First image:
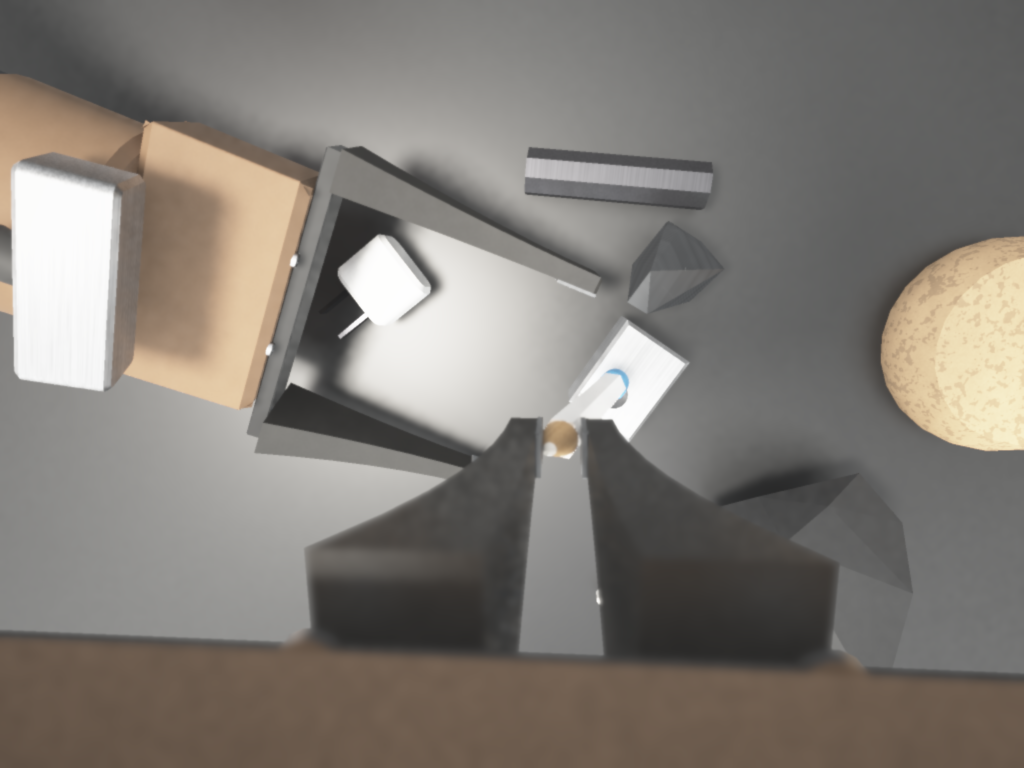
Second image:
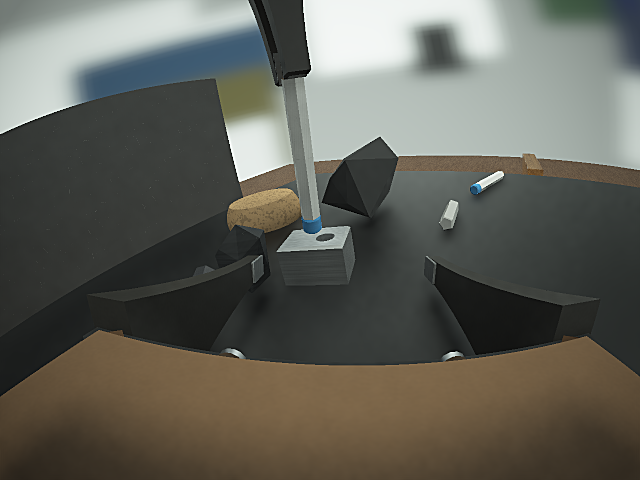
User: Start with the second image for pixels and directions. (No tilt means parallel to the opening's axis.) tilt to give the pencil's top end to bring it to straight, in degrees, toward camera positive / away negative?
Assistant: -14.0°
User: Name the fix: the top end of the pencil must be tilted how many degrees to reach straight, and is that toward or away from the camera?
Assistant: 14.0 degrees away from the camera
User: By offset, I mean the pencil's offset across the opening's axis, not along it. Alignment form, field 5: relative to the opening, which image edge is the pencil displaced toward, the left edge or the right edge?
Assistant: Left edge
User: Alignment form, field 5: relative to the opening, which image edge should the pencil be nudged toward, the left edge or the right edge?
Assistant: Right edge
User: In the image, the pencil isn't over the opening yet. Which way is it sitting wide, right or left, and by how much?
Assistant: Left, 6.2 mm
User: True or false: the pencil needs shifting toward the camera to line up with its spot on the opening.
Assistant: False
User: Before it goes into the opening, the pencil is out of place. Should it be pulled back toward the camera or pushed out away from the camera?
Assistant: Pushed out
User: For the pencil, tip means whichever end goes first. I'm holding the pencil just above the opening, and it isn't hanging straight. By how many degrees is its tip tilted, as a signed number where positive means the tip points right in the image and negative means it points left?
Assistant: -3.6°
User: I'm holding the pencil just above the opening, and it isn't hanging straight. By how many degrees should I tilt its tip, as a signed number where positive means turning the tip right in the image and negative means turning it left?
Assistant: 3.6°
